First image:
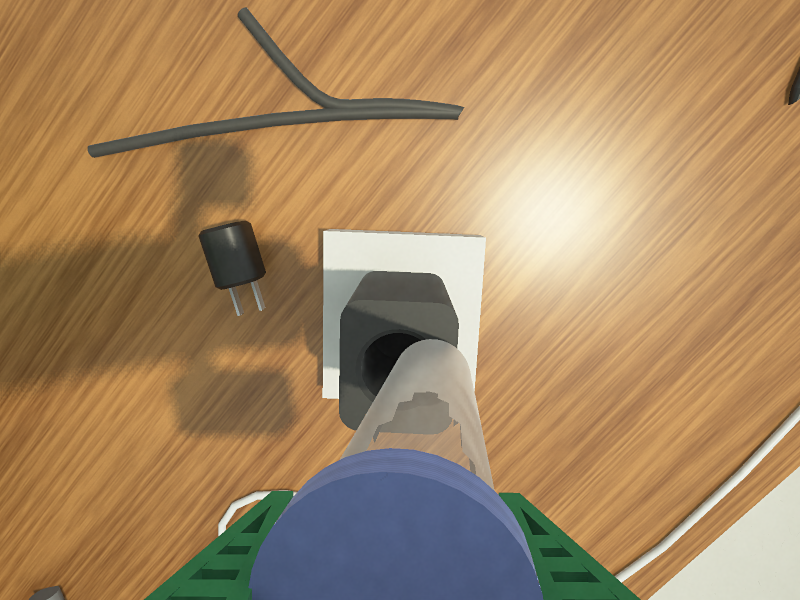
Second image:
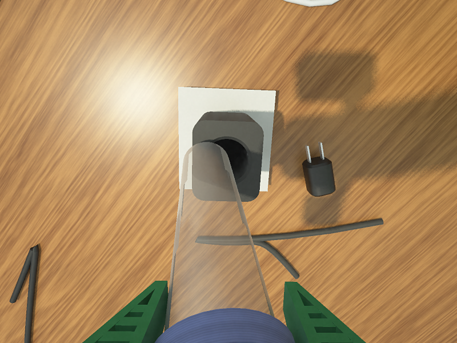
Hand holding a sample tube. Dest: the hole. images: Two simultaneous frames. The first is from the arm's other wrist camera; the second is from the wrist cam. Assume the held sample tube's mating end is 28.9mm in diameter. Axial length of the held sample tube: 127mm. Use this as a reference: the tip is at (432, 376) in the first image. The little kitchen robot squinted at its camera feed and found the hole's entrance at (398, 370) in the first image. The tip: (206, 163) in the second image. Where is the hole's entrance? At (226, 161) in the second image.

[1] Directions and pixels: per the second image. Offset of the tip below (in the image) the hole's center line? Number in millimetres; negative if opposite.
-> 0

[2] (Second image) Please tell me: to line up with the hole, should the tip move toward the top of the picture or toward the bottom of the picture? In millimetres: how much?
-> 0 mm

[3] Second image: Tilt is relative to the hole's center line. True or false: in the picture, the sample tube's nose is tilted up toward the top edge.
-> True

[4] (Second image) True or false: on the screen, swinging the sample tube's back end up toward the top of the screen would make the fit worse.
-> False

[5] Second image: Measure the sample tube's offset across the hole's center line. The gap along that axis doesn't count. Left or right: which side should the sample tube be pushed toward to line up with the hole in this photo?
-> right

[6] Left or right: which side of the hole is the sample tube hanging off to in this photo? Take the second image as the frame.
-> left

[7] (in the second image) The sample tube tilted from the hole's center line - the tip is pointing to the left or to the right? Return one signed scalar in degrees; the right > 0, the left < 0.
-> -5

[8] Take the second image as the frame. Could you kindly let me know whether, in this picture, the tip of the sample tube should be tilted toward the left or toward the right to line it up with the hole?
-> The tip should be tilted toward the right.
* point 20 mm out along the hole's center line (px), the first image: (396, 390)
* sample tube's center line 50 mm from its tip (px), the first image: (425, 416)
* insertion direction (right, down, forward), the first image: [0.02, -0.20, 0.98]
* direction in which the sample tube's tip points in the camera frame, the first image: [0.10, -0.06, 0.99]
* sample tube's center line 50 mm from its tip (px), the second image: (209, 204)
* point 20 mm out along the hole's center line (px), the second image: (227, 170)
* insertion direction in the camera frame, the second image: [-0.03, -0.28, 0.96]
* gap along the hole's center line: 5 mm
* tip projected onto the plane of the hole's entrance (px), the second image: (206, 161)
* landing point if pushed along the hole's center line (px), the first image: (431, 372)
